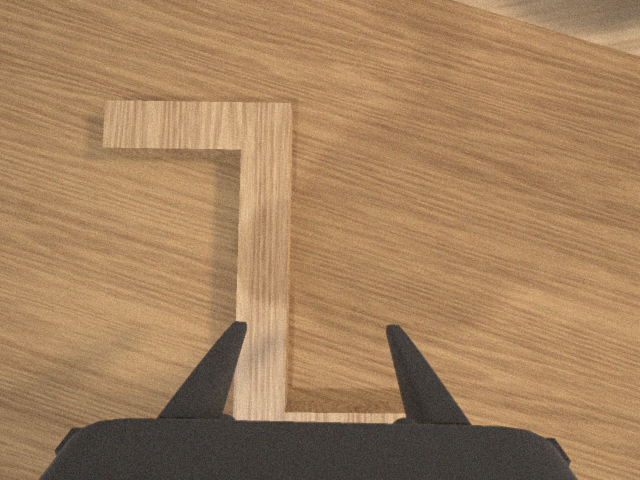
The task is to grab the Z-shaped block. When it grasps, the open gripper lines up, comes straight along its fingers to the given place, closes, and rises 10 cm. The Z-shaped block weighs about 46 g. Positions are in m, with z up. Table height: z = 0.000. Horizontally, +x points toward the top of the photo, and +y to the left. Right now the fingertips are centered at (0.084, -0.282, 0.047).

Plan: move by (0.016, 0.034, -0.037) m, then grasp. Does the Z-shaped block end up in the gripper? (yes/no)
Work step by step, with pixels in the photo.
Open fingertips: (188, 273) and (292, 275)
Their height above the table: 0.009 m
Way in: clear.
The fingers overlap it by 0.005 m from their tips.
Width at the pads: 0.021 m
Once gripped, the pads press on it head-on.
Weight: about 46 g
Center of mass: (264, 276)
The pads can hold that.
Answer: yes

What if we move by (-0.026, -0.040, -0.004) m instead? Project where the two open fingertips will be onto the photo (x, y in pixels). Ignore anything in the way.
(365, 401) and (501, 404)
